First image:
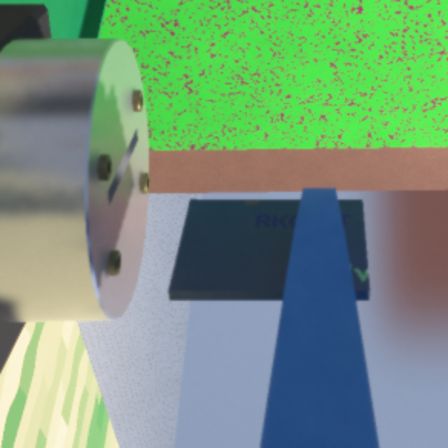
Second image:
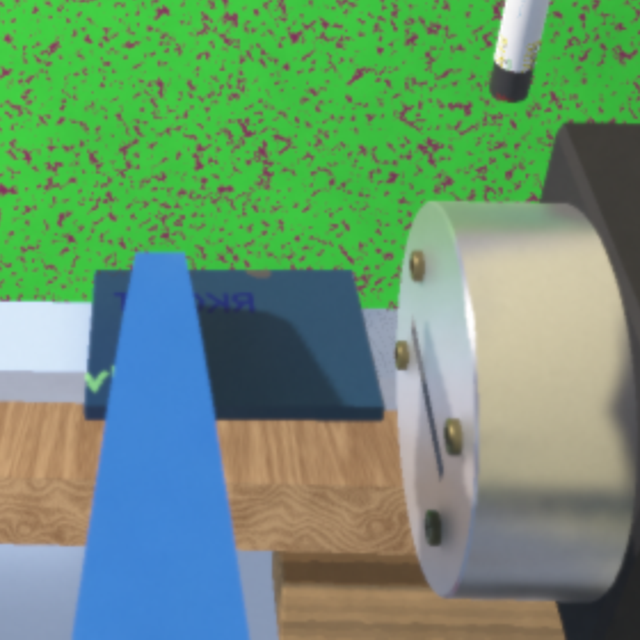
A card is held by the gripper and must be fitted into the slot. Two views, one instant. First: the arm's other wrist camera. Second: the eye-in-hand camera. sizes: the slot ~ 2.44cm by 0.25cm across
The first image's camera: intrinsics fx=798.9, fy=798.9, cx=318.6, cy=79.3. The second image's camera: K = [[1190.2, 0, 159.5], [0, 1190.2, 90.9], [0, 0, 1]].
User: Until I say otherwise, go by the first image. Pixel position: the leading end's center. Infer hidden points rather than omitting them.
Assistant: (179, 246)
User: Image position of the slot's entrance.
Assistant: (124, 163)
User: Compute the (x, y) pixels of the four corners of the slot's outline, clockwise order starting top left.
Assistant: (136, 127), (138, 140), (109, 206), (107, 191)
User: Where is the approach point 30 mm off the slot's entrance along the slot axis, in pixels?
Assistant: (300, 161)
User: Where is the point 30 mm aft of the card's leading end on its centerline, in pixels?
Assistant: (354, 246)
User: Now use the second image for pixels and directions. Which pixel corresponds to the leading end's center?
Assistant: (367, 340)
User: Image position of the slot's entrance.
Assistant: (426, 393)
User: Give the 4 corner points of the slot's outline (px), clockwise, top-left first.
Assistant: (413, 314), (443, 469), (440, 483), (410, 327)
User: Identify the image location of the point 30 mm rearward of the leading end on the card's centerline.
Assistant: (107, 339)
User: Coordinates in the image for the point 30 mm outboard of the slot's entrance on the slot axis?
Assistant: (185, 388)
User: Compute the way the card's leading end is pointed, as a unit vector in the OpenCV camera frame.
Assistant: [1.00, 0.00, 0.00]
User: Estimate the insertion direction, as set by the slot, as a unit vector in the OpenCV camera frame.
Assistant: [1.00, 0.02, -0.02]
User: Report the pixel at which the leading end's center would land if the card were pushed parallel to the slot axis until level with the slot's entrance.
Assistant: (447, 341)
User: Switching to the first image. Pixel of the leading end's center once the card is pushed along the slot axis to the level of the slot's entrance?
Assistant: (126, 246)
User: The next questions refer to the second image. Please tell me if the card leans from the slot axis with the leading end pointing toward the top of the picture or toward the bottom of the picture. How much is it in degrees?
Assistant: Up, 1°
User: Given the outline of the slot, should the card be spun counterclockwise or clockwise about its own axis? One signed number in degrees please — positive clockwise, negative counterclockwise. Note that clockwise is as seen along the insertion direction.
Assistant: 8
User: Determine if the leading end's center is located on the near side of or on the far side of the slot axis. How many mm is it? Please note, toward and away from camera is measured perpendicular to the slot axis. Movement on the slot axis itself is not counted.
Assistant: Near side, 13 mm
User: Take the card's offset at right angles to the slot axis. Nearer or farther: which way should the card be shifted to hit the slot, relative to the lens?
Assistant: Farther
